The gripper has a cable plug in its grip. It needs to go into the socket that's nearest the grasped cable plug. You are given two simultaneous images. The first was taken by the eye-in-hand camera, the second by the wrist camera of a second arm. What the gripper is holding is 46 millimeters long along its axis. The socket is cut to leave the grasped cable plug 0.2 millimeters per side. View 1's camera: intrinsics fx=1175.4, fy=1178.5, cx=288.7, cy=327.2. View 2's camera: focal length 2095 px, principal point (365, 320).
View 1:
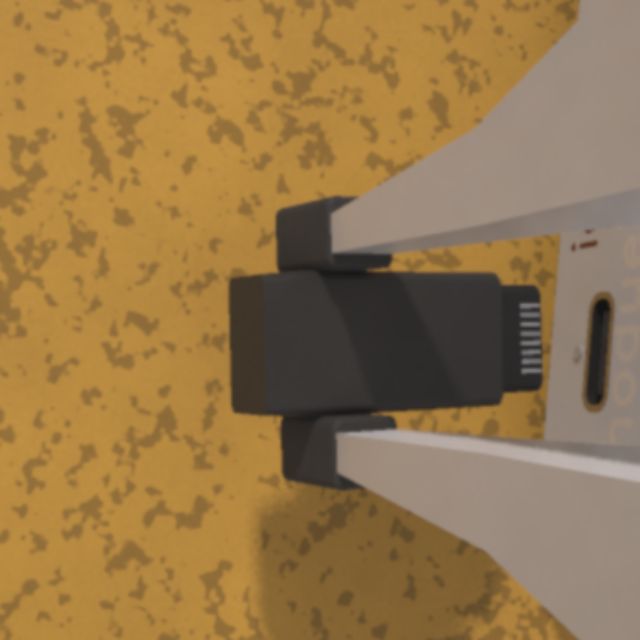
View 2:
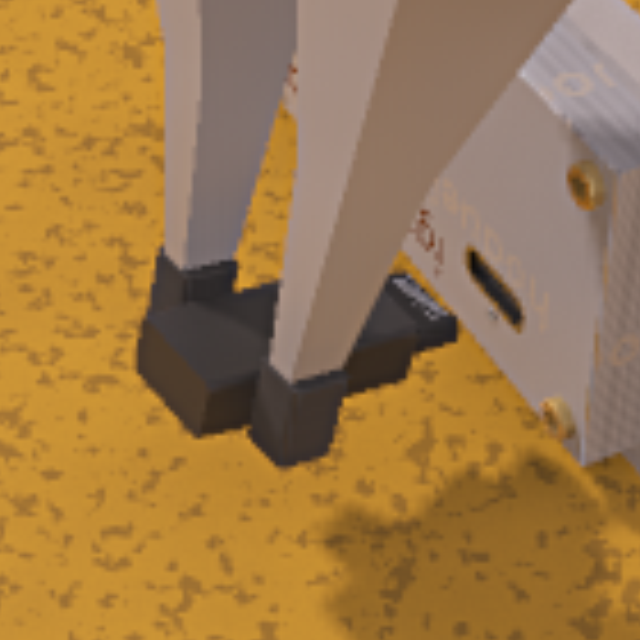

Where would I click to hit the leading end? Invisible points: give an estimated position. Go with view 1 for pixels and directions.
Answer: (532, 338)
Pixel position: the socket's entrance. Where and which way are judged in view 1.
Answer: (598, 351)
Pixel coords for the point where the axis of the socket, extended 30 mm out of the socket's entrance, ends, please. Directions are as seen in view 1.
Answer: (408, 329)
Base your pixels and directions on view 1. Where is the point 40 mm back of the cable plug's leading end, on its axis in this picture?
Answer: (288, 344)
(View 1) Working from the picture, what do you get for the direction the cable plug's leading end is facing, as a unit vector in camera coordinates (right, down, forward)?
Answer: [0.87, -0.01, 0.49]
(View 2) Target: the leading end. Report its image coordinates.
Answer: (428, 306)
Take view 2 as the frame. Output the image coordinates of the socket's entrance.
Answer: (494, 287)
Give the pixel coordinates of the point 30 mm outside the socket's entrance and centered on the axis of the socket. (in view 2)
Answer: (316, 349)
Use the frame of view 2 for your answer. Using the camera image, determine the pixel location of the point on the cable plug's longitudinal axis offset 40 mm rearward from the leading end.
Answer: (205, 367)
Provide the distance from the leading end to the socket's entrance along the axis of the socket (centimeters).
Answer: 1.1 cm
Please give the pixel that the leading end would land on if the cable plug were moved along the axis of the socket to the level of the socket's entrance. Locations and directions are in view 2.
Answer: (491, 284)
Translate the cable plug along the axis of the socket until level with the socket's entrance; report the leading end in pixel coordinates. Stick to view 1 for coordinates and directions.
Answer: (598, 346)
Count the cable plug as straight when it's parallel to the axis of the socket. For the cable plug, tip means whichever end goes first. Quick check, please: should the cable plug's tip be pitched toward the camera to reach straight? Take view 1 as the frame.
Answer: Yes
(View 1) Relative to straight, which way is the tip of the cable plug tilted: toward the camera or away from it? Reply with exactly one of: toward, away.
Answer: away
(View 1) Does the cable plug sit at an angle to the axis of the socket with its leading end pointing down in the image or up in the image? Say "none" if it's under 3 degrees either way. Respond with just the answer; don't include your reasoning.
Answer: Up
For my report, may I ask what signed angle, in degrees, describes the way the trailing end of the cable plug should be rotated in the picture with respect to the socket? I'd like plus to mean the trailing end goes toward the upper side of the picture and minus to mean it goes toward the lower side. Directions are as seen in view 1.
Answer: +6.5°
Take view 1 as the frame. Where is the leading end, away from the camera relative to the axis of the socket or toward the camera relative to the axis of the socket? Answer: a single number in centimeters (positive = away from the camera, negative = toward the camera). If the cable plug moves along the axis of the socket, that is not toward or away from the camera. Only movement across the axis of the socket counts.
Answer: 0.0
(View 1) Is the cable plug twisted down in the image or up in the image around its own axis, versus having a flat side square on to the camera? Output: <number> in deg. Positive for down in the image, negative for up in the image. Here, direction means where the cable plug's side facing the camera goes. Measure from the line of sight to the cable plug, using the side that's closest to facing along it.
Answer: 0.0
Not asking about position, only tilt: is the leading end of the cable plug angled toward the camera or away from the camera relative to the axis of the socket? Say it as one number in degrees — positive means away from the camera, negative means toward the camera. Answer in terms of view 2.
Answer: 14.1
